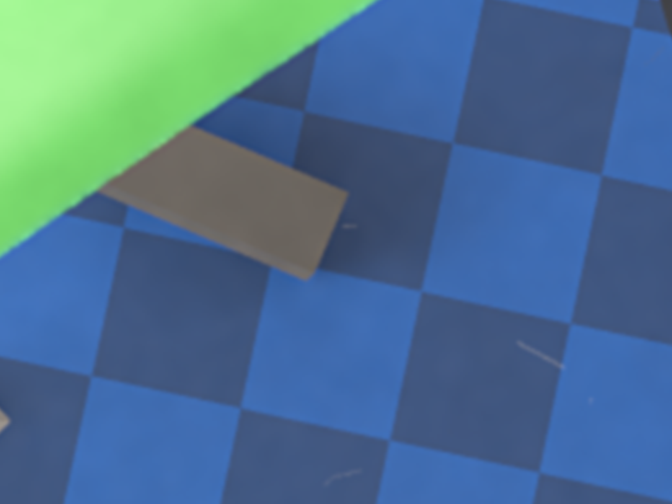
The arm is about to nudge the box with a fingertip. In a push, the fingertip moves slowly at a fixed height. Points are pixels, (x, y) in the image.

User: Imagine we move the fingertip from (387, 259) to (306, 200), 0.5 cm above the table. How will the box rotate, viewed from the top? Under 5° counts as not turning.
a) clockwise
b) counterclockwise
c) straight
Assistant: b
